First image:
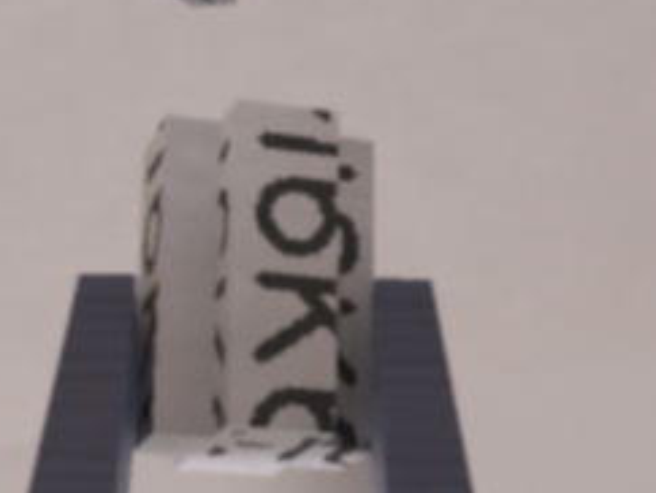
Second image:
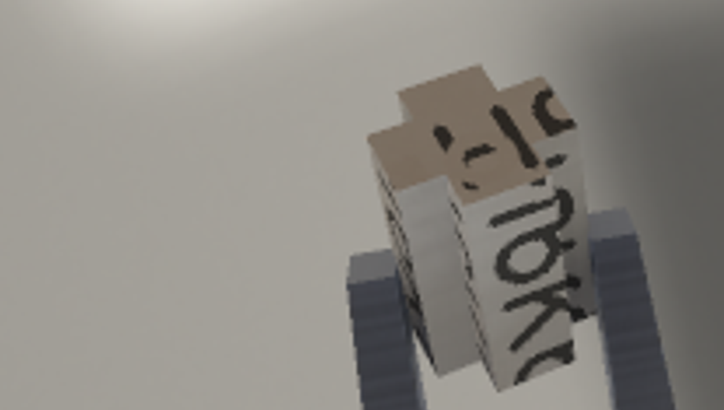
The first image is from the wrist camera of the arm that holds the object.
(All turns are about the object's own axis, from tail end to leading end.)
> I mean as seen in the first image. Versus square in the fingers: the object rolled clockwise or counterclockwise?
Clockwise
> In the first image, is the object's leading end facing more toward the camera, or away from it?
Away
